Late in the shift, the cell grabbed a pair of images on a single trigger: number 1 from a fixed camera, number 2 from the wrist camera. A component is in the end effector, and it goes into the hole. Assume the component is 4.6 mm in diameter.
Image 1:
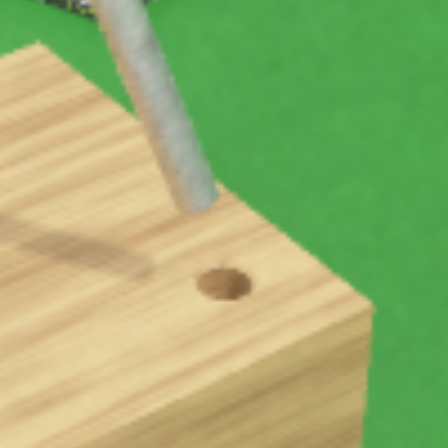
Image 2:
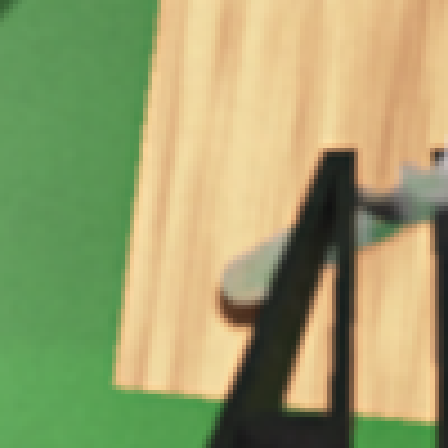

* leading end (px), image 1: [199, 202]
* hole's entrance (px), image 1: [225, 280]
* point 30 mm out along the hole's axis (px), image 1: [238, 33]
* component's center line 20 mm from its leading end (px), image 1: [131, 38]
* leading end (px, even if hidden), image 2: [242, 279]
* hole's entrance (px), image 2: [243, 300]
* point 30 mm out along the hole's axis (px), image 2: [218, 352]
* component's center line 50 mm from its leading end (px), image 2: [383, 207]
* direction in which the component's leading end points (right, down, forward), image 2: [-0.29, 0.32, 0.90]
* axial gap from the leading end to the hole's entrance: 11.2 mm
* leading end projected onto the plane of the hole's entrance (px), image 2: [250, 264]
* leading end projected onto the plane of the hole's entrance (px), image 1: [194, 292]
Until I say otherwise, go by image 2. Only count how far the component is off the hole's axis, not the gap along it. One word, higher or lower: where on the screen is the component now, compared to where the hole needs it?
higher
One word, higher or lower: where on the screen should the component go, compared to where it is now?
lower
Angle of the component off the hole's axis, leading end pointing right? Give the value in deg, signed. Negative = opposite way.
-16
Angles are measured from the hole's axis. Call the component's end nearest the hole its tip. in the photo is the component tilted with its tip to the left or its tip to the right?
left
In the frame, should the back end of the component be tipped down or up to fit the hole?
down
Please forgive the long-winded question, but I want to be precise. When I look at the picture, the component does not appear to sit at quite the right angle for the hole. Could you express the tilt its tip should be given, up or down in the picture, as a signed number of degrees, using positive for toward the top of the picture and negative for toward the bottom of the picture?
+13°
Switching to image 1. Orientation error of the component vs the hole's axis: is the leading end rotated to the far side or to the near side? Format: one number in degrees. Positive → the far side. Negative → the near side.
-1
